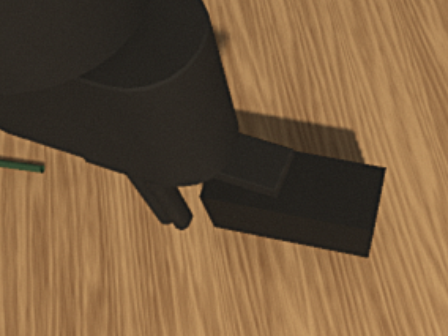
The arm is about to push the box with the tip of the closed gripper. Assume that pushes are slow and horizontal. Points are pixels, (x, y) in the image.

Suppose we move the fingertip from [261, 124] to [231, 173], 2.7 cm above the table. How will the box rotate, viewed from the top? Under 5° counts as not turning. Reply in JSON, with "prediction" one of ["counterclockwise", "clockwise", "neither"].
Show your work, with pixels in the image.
In the image, it goes mostly down.
The center of mass is at [295, 199]. Projected to the push's height, it's at [295, 194].
The push's line passes left of the center of mass.
Pushing down, left of the center of mass, turns it counterclockwise.
Answer: {"prediction": "counterclockwise"}
